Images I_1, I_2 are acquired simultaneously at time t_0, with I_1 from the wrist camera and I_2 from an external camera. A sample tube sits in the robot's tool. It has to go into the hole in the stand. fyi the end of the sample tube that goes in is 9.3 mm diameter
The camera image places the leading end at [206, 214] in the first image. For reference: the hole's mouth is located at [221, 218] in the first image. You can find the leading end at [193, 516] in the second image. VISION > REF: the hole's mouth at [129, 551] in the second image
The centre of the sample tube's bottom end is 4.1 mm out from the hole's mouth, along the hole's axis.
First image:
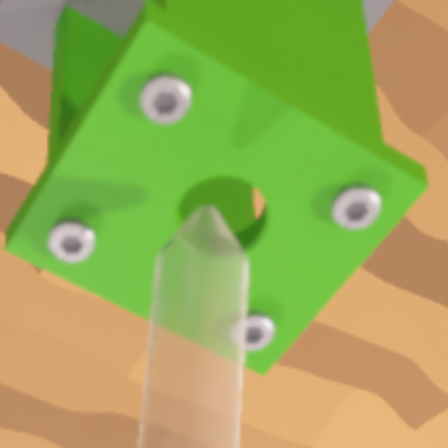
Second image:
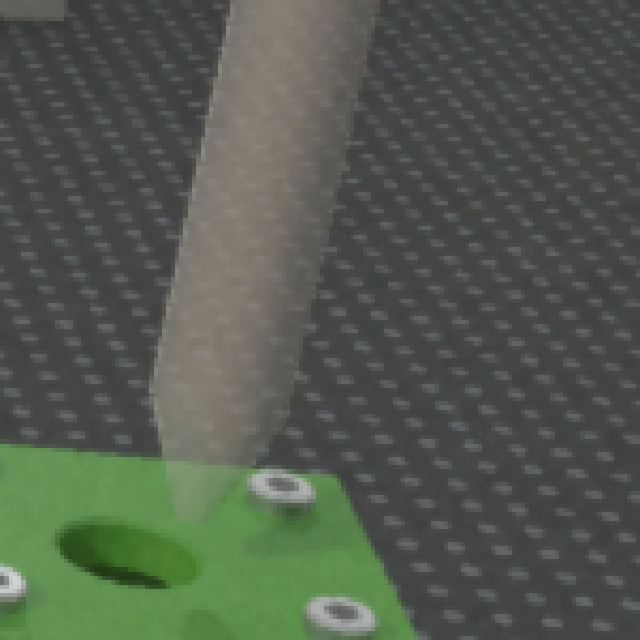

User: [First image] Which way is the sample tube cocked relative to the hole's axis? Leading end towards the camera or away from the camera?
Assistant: Towards
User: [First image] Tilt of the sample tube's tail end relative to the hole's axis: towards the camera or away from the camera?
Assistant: Away
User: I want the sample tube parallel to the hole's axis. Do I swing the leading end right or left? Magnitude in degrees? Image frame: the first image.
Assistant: Left, 4.3°
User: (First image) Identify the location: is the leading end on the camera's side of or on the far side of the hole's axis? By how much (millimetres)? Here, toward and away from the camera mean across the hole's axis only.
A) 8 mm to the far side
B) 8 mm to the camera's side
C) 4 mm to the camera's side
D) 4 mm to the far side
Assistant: C
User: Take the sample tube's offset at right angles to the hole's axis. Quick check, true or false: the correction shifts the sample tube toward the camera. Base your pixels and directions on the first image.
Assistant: False
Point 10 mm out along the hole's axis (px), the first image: [224, 279]
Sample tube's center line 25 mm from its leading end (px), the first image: [193, 386]
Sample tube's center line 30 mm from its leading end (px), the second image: [283, 100]
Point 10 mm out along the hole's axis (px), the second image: [153, 421]
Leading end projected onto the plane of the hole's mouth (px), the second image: [182, 570]
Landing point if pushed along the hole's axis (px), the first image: [205, 190]
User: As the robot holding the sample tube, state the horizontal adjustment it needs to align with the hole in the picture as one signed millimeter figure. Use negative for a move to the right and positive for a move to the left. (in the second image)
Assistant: +4 mm
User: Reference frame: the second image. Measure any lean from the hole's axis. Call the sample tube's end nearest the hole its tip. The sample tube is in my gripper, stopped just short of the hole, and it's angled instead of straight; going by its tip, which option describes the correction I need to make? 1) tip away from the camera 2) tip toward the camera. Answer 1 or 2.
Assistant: 1
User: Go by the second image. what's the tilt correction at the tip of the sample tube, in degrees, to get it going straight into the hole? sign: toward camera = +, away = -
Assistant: -4.5°
